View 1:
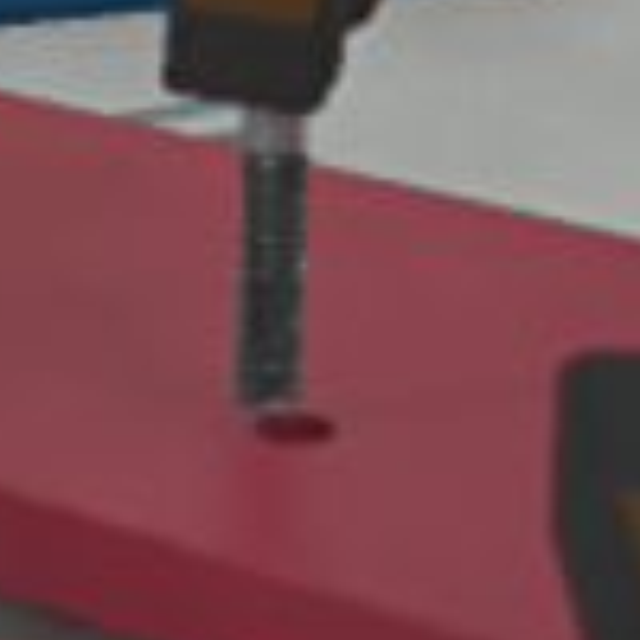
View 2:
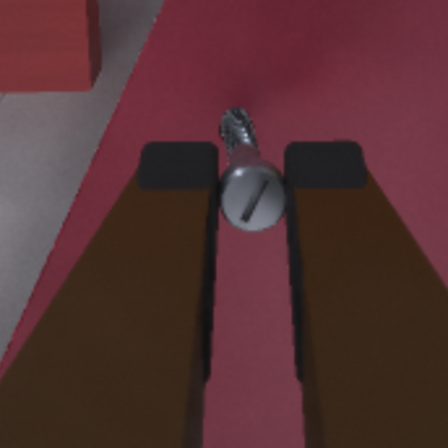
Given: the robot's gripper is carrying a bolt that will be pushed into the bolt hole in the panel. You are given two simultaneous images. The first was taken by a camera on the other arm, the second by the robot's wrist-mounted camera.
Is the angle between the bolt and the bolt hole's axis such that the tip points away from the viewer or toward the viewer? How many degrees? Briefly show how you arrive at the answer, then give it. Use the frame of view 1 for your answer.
If it were straight, the bolt would be seen about 68° from end-on
It's seen about 72° from end-on
Its tail end leans 72 - 68 = 4° away from the viewer, so its tip points toward the viewer
Answer: toward, 4°
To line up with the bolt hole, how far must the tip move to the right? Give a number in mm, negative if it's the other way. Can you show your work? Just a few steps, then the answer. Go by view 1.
Tip at (264, 401), bolt hole at (294, 429)
Gap along the axis ≈ 1.5 mm
Pushed straight in, it lands at (264, 427)
Its miss has a component of 30.6 px to the left
Scale that way ≈ 18.0 px/mm
Offset = 30.6 / 18.0 = 1.7 mm
Answer: 1.7
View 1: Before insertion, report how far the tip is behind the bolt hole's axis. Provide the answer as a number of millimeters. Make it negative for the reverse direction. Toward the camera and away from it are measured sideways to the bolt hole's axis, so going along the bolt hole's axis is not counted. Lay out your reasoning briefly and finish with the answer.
View 1: tip at (264, 401), bolt hole at (294, 429)
View 2: tip at (235, 121), bolt hole at (236, 130)
Let g be the gap along the axis, d the offset away from view 1's camera, and s the offset to the right in view 1
s ≈ -1.7 mm
In view 1 it looks 1.5 mm out along the axis: 0.92 g + 0.38 d = 1.5
In view 2 it looks -0.2 mm across the axis (right is positive): 0.98 d + 0.21 s = -0.2
Solving: g = 1.6 mm, d = 0.2 mm
Answer: 0.2
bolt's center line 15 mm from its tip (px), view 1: (275, 139)
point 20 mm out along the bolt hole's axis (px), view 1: (299, 85)
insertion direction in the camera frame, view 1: [0.01, 0.96, 0.29]
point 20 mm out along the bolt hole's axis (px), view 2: (234, 182)
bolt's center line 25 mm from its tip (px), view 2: (251, 190)
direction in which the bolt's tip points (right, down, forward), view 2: [-0.06, -0.24, 0.97]
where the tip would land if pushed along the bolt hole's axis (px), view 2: (235, 117)
